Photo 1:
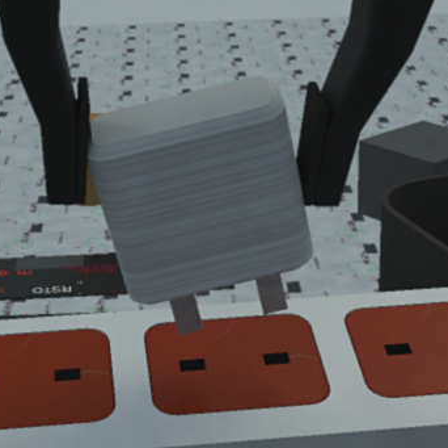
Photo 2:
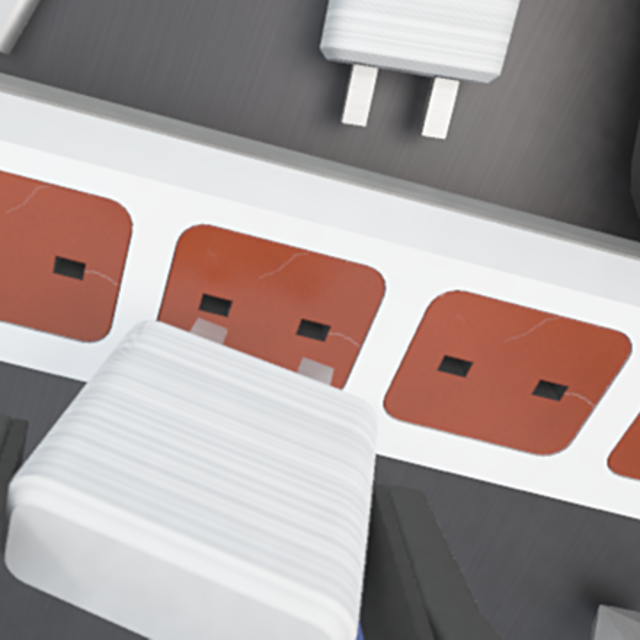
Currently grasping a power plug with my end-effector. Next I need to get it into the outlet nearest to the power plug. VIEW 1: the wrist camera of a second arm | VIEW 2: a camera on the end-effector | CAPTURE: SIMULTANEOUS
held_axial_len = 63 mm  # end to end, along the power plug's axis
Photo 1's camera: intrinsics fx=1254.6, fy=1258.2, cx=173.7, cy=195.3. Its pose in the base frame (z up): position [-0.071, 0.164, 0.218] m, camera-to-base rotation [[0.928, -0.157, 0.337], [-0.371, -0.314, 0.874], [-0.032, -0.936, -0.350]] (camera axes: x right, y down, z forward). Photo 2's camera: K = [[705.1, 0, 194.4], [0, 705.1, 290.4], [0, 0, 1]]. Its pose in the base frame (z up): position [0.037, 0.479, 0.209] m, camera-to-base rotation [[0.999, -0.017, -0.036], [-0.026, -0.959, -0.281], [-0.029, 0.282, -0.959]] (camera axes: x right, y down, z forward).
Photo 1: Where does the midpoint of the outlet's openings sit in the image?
(234, 361)

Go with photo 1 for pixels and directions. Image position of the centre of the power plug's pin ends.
(232, 318)

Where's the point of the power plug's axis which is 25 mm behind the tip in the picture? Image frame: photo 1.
(213, 241)

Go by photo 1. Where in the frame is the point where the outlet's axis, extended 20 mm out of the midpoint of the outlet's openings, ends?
(236, 300)

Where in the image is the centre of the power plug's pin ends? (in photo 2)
(262, 349)

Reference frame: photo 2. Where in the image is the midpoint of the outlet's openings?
(264, 317)

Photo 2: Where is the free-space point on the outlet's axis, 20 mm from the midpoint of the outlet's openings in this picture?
(264, 371)

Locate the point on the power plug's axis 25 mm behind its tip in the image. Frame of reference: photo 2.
(232, 422)

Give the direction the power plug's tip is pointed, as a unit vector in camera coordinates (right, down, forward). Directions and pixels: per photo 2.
[0.28, -0.42, 0.86]

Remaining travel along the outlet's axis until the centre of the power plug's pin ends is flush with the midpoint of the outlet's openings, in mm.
13.8 mm

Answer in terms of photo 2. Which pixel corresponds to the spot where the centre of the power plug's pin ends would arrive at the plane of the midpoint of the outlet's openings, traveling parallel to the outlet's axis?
(262, 314)

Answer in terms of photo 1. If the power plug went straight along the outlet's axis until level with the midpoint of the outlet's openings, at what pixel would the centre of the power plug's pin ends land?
(231, 360)

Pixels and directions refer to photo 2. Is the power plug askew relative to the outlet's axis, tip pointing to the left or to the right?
Right

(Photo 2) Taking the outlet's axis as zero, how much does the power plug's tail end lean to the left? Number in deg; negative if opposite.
12

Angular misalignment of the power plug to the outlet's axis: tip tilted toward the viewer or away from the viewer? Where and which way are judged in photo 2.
Away

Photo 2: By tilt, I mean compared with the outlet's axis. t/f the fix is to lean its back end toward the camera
false

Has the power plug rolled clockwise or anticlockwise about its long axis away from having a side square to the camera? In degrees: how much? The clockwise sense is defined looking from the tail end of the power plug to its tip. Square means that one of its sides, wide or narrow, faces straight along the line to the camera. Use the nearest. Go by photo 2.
2° anticlockwise

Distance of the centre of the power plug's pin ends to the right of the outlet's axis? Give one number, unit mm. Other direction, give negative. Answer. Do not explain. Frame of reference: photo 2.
-0.4

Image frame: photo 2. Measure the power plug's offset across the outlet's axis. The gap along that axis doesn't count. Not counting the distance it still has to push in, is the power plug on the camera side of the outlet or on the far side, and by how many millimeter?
On the camera side, 0.9 mm.

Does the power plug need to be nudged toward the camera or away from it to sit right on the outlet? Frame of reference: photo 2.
Away from it

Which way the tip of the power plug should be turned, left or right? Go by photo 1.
It should be turned to the left.

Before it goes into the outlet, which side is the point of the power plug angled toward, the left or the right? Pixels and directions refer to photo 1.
It's angled toward the right.
